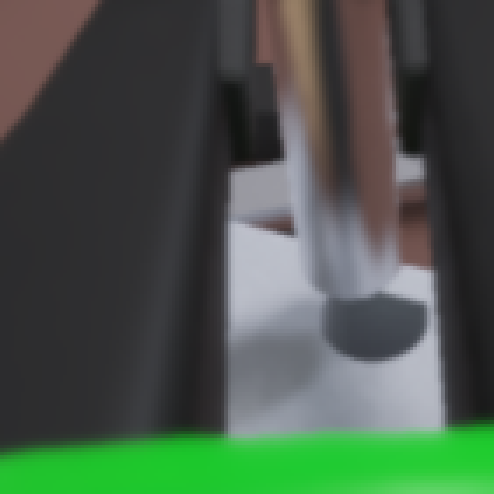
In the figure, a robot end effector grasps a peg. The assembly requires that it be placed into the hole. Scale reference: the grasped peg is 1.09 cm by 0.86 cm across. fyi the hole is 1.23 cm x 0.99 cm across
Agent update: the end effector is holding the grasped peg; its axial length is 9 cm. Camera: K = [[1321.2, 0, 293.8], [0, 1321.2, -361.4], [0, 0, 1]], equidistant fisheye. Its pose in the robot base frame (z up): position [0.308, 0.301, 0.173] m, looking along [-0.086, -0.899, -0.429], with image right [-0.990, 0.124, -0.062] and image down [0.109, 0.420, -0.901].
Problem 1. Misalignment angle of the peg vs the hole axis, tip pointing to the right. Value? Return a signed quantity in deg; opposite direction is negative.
2
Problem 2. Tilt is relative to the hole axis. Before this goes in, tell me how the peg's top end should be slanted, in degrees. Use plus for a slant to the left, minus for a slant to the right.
-2°
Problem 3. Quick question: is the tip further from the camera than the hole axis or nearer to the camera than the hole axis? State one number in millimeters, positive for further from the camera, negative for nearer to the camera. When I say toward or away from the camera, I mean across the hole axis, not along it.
1.8
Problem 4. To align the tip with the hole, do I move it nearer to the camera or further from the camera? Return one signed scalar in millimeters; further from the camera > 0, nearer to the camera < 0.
-1.8
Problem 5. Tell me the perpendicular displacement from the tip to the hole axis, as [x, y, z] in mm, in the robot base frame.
[-2.0, 2.0, 0.0]
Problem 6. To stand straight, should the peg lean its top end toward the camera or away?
toward
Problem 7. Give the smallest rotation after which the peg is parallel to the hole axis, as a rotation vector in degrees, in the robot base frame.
[-3, -1, 0]
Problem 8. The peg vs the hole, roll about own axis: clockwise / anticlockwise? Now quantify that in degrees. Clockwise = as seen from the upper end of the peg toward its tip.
Anticlockwise, 22 degrees
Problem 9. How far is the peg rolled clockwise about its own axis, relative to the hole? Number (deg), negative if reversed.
-22
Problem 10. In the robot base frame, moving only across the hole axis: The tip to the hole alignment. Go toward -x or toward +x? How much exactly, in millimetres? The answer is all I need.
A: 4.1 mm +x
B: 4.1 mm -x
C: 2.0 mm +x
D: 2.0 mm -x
D
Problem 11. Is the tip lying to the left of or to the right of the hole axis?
Left
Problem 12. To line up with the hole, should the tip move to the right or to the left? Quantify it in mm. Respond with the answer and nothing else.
Right, 2.3 mm
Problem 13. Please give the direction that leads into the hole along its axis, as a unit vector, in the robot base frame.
[0.00, 0.00, -1.00]
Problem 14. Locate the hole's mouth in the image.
[374, 318]
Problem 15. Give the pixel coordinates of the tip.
[351, 261]
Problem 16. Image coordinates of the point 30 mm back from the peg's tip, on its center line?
[331, 58]
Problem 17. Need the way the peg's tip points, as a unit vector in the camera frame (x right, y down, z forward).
[0.09, 0.92, 0.39]
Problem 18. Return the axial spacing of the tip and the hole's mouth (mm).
8.6 mm
